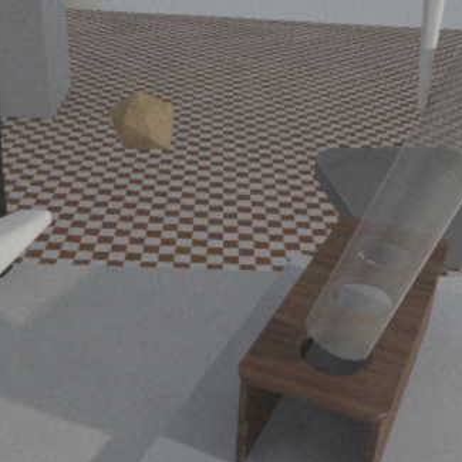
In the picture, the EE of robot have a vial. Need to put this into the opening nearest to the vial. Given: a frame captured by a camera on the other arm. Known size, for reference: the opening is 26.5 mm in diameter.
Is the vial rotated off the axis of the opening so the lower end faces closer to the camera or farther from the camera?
Closer
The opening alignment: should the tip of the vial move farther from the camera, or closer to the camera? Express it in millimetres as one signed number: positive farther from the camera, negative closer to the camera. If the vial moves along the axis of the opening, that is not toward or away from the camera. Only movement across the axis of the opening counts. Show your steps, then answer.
Lower end at (335, 339), opening at (333, 350)
Gap along the axis ≈ 10.6 mm
Pushed straight in, it lands at (332, 361)
Its miss has a component of 11.2 px closer to the camera
Scale that way ≈ 1.6 px/mm
Offset = 11.2 / 1.6 = 7.0 mm
=> 7.0
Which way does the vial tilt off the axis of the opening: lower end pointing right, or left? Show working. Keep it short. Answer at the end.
Lower end at (335, 339)
50 mm back along its center line: (402, 226)
If it were straight, that would be at (353, 219)
The difference has a component of 49.9 px right
At about 3.0 px/mm, that's 49.9 / 3.0 = 16.6 mm
Its rear end leans asin(16.6 / 50) = 19° that way, so its lower end points left
=> Left
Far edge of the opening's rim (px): (336, 330)
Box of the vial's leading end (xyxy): [307, 319, 363, 360]
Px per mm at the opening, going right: 2.6
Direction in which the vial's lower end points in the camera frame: [-0.41, 0.81, 0.42]
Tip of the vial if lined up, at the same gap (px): (336, 328)
